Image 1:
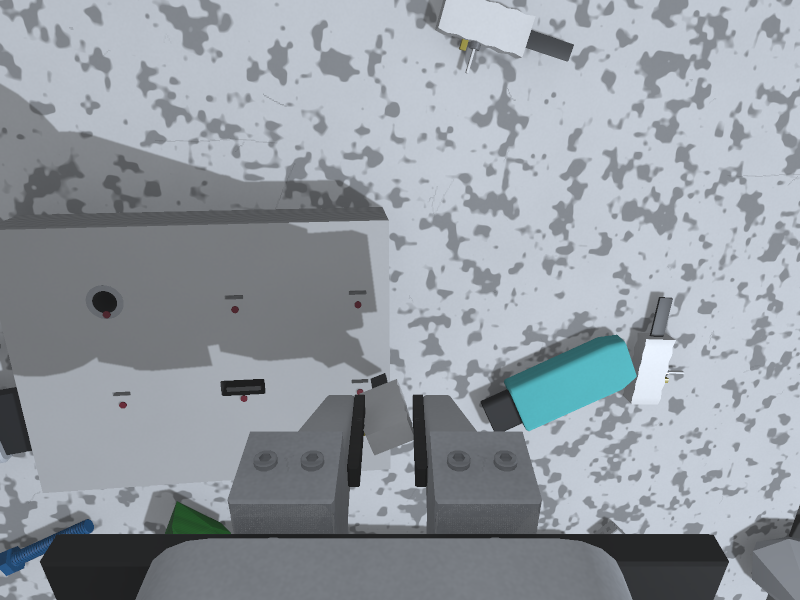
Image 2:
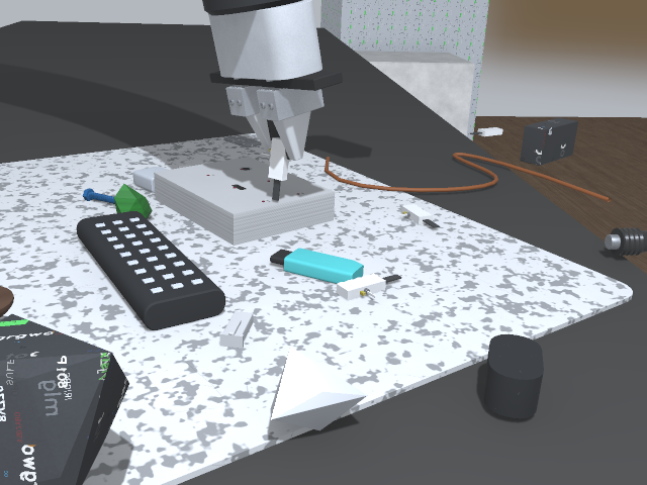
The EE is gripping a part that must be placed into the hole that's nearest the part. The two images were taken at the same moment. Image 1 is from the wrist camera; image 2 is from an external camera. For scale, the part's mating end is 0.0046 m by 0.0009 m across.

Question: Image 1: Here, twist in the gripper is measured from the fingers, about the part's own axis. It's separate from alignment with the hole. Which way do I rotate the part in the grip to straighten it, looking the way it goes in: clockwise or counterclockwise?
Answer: clockwise

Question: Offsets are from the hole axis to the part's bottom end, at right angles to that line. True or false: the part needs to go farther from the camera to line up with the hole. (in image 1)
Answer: True

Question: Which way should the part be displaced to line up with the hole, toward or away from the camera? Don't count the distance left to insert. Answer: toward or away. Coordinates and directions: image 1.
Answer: away

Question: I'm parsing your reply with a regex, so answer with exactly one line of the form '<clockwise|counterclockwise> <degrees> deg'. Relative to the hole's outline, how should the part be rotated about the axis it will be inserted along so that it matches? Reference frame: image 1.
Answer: clockwise 19.9 deg

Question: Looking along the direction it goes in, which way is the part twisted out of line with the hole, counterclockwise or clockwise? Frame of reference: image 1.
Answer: It's twisted 19.9° counterclockwise out of line.

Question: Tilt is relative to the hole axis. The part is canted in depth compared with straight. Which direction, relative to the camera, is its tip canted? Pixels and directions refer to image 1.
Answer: Away from the camera

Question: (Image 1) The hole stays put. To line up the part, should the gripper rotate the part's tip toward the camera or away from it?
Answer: Rotate the tip 6.4° toward the camera.

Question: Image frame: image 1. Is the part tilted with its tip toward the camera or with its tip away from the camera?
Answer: It's tilted 6.4° with its tip away from the camera.

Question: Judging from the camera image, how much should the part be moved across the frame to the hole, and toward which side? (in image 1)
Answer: 5.5 mm toward the left
